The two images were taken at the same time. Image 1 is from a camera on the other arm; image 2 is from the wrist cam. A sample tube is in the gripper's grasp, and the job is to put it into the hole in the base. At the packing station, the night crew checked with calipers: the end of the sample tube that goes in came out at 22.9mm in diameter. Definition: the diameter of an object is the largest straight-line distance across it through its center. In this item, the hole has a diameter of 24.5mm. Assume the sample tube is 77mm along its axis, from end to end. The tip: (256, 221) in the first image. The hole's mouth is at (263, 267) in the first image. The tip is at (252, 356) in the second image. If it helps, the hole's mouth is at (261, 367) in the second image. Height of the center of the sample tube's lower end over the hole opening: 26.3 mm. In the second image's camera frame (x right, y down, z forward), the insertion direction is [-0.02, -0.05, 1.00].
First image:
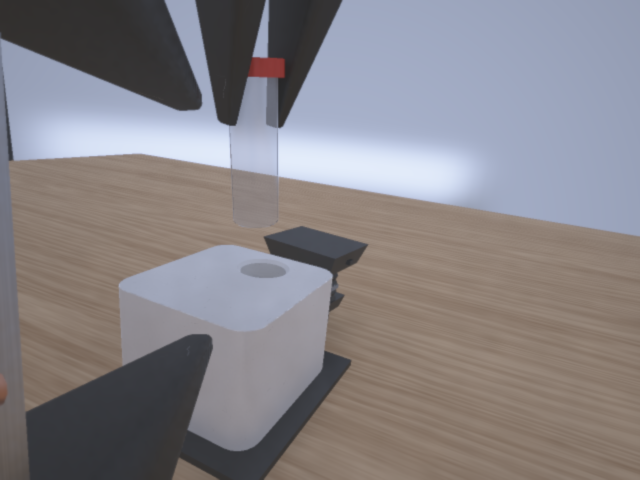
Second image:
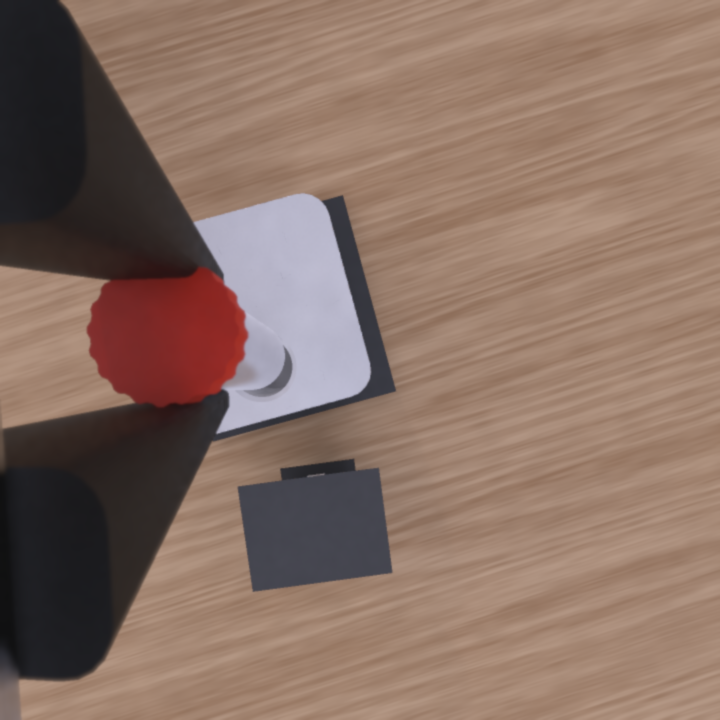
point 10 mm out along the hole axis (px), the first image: (264, 250)
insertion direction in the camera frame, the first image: [-0.10, 0.95, 0.29]
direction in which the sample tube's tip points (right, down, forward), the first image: [-0.03, 0.93, 0.38]
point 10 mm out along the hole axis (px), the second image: (256, 368)
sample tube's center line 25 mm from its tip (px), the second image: (233, 351)
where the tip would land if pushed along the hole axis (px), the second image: (265, 353)
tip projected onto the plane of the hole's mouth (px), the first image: (253, 268)
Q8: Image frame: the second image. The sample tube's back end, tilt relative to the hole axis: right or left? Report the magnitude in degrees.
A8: 1 deg left
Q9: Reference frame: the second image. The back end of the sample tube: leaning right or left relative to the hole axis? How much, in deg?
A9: 1 deg left
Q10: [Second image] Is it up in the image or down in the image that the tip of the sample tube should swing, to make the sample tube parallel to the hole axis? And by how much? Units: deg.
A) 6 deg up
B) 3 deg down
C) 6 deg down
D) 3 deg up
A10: A
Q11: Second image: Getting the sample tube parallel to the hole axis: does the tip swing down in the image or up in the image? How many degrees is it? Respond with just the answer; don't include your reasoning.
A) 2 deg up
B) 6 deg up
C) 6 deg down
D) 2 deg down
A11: B
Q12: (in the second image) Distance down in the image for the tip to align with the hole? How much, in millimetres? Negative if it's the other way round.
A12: 5.4
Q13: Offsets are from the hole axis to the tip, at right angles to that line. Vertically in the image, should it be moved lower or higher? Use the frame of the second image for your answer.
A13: Lower
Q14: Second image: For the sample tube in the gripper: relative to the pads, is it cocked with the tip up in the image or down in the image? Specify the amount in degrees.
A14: 6 deg down
